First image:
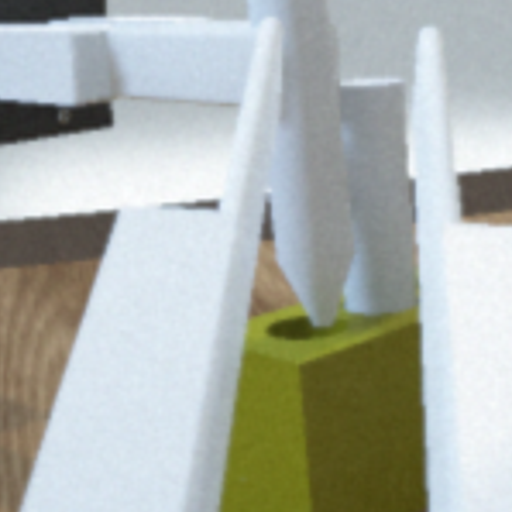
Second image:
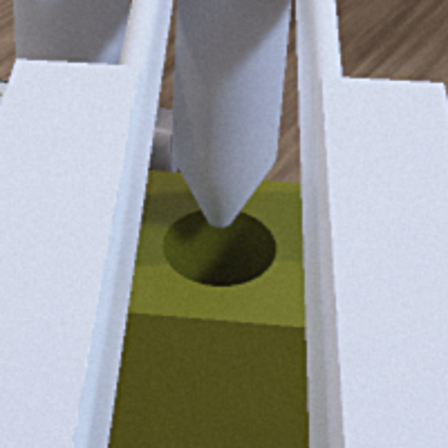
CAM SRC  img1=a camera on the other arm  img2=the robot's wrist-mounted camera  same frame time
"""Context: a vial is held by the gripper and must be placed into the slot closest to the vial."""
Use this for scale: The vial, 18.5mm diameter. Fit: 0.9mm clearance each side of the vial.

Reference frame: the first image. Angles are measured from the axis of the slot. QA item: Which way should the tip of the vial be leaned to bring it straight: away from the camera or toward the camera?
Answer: The tip should be leaned 2° away from the camera.

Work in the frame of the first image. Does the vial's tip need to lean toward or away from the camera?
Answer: It needs to lean away from the camera.

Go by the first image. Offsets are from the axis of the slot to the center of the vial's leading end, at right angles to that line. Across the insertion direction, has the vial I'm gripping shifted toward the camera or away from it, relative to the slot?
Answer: It has shifted toward the camera.

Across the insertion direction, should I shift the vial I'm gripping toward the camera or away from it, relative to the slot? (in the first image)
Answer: I should shift it away from the camera.

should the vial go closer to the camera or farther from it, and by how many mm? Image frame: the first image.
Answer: farther from the camera, 3.7 mm

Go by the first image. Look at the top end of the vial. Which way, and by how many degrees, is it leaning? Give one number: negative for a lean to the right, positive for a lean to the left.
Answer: +2°

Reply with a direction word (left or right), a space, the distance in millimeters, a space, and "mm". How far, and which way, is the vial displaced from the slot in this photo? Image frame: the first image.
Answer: right 4.1 mm

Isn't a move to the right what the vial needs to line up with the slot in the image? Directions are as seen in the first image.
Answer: No
